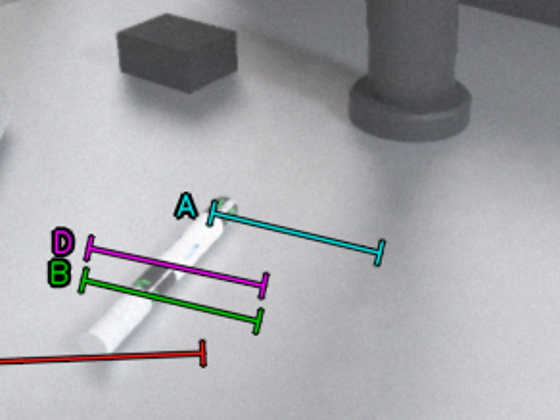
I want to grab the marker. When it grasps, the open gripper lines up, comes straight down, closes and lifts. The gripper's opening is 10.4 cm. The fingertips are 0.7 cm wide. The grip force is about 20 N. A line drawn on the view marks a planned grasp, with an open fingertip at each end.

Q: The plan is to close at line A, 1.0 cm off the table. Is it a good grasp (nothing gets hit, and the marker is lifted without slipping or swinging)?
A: No
